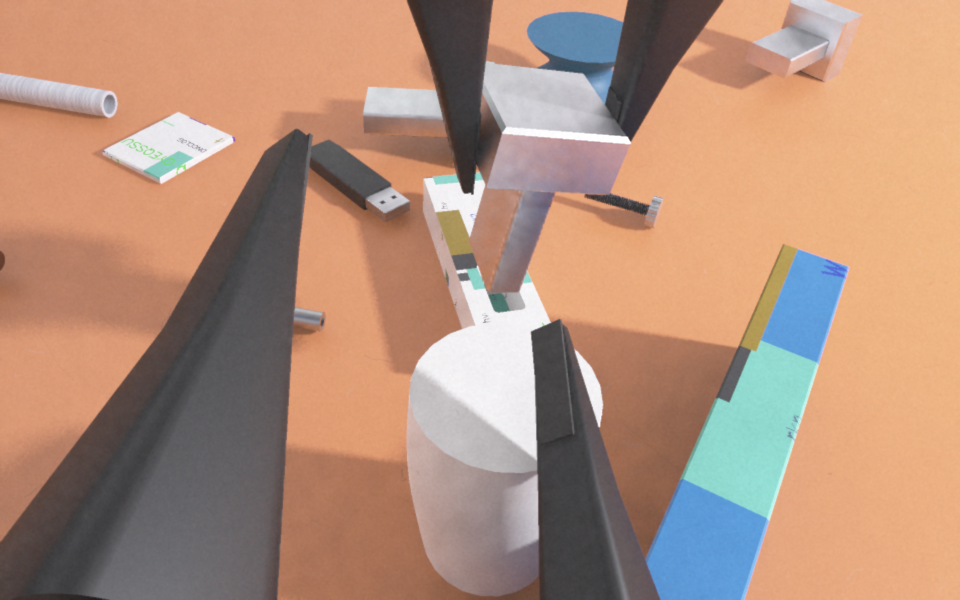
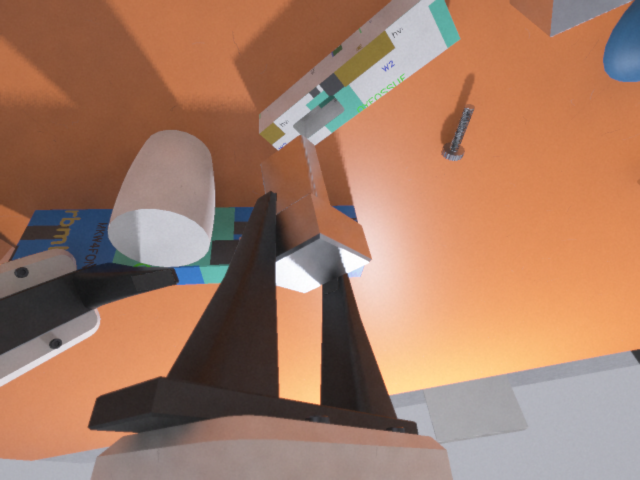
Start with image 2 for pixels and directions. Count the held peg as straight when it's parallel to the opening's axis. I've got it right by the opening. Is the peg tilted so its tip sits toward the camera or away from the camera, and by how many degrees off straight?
Tip toward the camera, 9°

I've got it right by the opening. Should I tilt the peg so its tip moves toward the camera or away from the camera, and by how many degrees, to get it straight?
Tip away from the camera, 9°

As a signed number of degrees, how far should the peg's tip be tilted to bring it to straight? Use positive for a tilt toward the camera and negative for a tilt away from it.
-9°

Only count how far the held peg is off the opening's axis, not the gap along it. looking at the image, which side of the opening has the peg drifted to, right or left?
left

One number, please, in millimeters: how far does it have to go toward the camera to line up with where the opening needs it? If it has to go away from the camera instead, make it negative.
+1 mm

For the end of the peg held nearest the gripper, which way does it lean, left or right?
right

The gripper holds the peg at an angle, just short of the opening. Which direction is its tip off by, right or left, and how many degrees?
Left, 5 degrees
